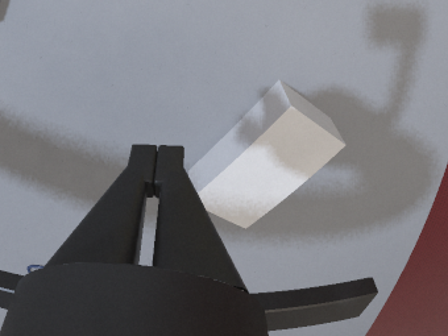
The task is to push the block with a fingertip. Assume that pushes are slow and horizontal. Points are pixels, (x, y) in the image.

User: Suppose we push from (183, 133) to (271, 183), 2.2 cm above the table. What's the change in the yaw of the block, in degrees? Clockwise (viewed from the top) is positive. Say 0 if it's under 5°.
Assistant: -37
